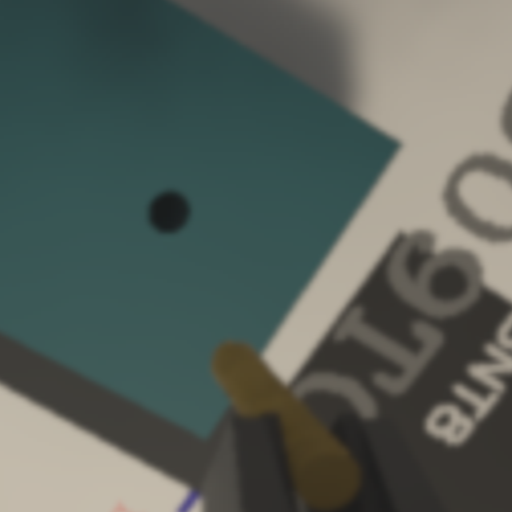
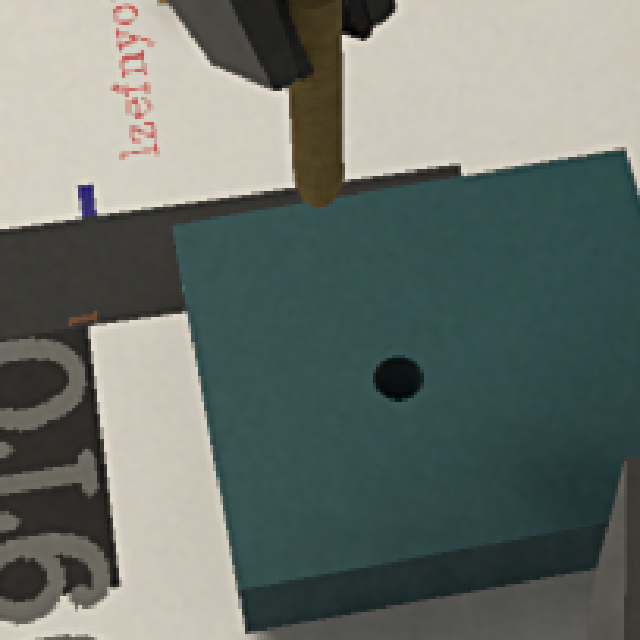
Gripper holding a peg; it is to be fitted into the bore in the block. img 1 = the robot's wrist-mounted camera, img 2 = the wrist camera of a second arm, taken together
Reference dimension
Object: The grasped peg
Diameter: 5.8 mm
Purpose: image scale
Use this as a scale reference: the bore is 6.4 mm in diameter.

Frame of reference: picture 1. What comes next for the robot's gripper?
Shift the peg 2 mm left and 12 mm up in the image. Then guide it straight in.
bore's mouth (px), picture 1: (169, 212)
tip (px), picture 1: (228, 355)
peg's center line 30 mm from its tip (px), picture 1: (303, 449)
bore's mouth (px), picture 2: (398, 378)
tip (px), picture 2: (319, 193)
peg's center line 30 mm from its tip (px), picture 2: (313, 30)
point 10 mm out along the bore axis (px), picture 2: (400, 341)
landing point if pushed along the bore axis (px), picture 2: (324, 323)
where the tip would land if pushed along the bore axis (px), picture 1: (178, 293)
